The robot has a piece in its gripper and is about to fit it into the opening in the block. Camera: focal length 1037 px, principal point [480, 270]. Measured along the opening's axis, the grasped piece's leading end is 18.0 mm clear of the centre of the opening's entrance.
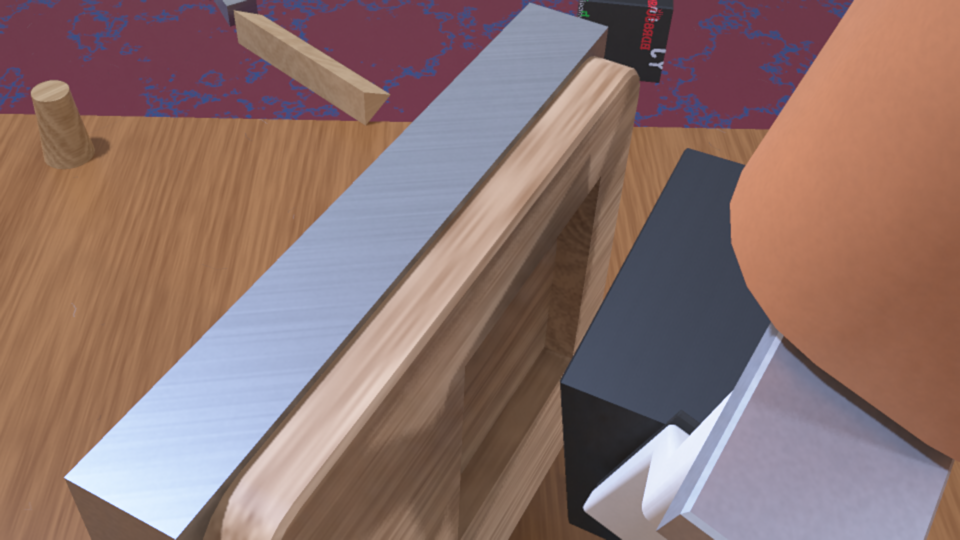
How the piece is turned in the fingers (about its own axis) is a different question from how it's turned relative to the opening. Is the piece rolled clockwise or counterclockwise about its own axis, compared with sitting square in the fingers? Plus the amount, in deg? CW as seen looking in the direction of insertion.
Counterclockwise, 6.7°

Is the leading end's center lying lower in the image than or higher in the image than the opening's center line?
Higher

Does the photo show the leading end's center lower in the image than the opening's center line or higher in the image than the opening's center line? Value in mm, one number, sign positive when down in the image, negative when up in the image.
-10

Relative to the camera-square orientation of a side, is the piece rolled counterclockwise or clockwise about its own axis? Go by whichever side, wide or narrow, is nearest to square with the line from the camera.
Clockwise

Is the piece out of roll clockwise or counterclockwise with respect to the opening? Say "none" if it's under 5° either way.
Counterclockwise

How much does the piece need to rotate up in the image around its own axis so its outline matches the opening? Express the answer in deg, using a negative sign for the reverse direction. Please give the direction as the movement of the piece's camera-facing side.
10.5

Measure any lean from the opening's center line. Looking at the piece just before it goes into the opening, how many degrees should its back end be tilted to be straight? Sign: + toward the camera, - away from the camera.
-2.2°

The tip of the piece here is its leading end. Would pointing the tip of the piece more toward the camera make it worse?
No

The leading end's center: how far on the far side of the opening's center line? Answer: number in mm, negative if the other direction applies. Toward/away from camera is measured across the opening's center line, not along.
-13

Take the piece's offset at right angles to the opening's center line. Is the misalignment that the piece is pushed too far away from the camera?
No

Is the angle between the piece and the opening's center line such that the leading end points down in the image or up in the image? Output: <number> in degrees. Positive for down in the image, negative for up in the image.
1.7

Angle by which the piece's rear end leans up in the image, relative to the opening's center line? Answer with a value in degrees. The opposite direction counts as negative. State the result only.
1.7

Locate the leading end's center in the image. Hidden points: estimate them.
[623, 342]

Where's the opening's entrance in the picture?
[528, 361]

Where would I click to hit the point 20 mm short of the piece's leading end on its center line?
[729, 382]

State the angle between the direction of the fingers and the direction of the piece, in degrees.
68.4°

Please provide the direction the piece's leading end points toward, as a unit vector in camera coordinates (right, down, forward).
[-0.88, -0.32, 0.34]

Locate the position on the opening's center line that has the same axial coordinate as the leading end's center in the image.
[612, 397]

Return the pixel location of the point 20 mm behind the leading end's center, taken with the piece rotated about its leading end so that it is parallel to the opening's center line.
[728, 385]

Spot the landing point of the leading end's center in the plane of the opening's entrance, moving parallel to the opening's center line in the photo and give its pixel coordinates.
[534, 305]
